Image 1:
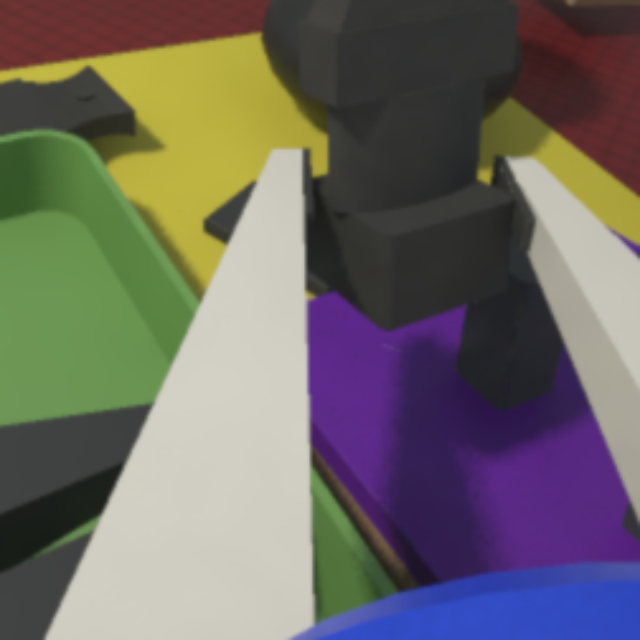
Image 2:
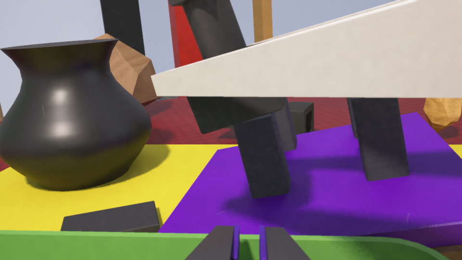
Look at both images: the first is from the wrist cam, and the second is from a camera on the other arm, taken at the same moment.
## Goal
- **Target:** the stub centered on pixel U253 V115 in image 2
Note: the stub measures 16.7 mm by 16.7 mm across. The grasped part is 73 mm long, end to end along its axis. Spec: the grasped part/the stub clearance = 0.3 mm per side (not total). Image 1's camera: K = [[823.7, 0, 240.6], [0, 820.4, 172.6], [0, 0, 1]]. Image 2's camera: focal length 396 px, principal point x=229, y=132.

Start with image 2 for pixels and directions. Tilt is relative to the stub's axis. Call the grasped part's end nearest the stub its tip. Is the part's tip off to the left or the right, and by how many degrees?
The right, 6°
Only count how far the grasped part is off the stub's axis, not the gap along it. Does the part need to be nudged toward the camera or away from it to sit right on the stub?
Away from it
